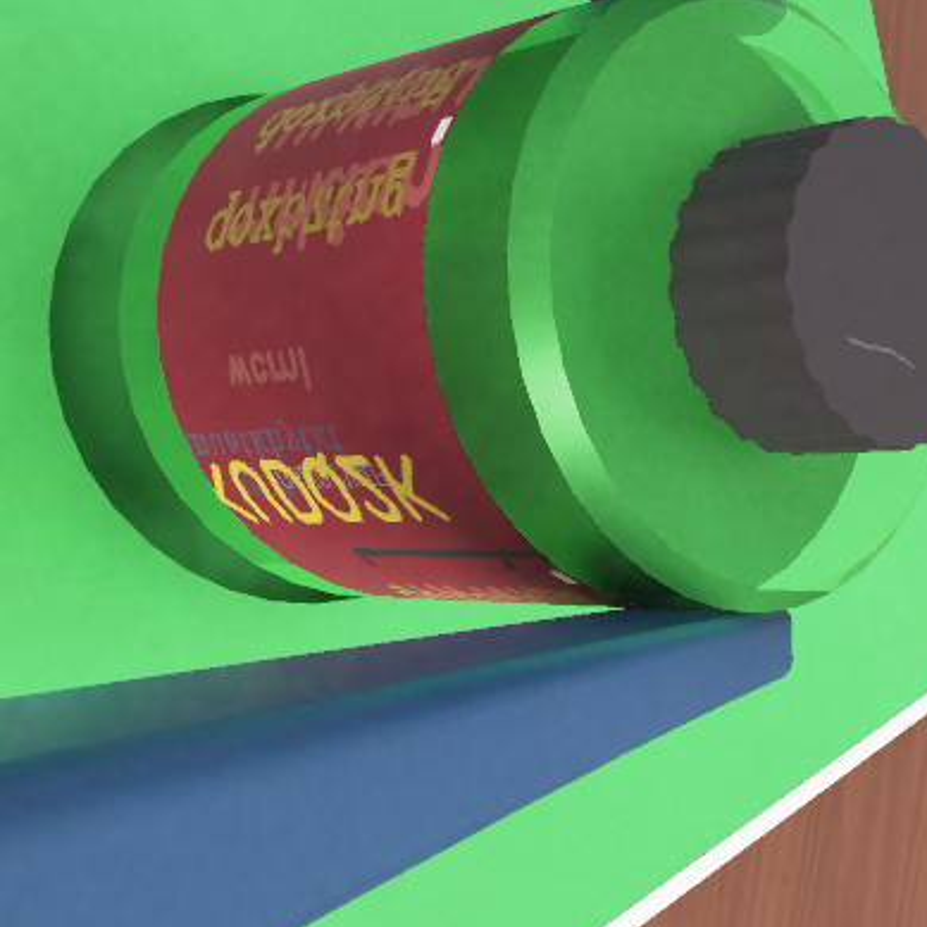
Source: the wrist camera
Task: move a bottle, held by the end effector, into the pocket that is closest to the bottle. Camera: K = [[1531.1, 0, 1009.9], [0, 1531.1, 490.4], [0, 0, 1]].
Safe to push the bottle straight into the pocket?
Not yet. Move the bottle 0.7 mm nearer to the camera. Then guide it straight in.

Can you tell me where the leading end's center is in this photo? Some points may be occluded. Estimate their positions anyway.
(370,344)

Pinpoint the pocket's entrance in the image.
(321,351)

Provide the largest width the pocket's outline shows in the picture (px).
519 px

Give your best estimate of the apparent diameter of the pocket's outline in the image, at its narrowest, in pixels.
466 px

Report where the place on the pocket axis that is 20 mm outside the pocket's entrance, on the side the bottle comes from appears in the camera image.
(437,337)

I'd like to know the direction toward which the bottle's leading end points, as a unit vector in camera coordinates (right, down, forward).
[-0.83, 0.01, 0.56]

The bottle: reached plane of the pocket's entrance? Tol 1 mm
no

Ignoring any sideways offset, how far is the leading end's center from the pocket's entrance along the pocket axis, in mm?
7.8 mm

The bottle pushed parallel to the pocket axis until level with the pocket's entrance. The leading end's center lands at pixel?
(327,349)

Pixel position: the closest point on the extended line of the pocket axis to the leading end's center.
(364,346)

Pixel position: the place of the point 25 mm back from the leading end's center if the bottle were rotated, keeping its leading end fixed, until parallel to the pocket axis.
(526,326)

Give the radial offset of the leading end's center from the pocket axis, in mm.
0.7 mm
